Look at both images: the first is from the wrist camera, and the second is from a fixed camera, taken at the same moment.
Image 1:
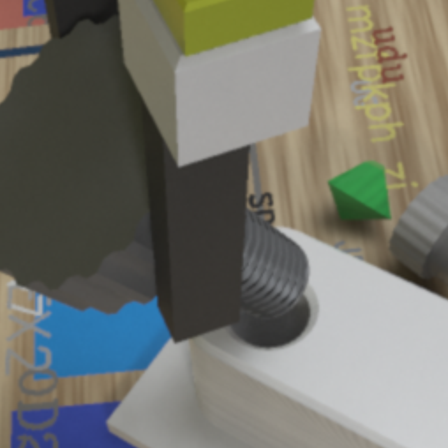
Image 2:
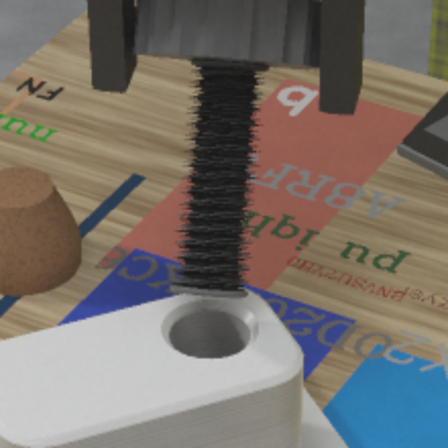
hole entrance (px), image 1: (269, 308)
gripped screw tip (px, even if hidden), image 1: (273, 278)
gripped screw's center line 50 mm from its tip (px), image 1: (145, 200)
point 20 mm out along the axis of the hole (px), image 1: (269, 258)
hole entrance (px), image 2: (209, 328)
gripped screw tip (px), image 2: (208, 293)
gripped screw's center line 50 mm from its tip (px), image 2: (227, 87)
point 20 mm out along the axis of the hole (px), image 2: (209, 262)
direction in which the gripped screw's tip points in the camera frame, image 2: [-0.08, 0.99, 0.14]
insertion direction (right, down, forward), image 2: [0.03, 0.76, 0.65]
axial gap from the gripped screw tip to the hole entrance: 11.5 mm
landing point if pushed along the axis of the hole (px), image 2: (209, 331)
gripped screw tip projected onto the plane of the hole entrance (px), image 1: (273, 306)

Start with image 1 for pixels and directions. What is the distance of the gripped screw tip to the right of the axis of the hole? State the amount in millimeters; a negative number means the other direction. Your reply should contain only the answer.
1.0

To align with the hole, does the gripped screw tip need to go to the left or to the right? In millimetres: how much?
left, 1.0 mm

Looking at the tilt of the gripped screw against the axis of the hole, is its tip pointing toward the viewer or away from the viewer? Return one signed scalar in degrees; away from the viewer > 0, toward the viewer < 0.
16

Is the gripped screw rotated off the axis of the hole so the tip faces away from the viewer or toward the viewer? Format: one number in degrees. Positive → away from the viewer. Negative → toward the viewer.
16

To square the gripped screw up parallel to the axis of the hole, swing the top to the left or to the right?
right

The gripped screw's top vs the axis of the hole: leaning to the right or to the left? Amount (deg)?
left, 29°

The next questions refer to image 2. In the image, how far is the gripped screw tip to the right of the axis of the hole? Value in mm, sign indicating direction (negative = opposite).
-0.2
